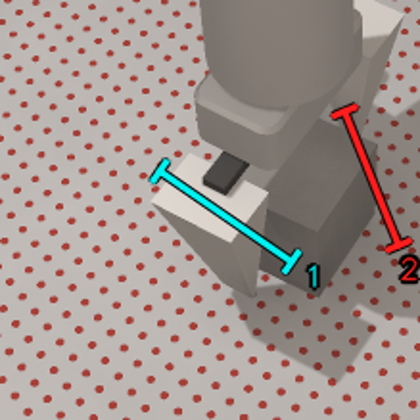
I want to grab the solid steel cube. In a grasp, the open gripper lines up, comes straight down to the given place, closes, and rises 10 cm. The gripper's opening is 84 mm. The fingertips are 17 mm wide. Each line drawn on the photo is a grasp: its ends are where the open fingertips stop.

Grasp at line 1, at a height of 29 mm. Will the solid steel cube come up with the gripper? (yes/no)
no
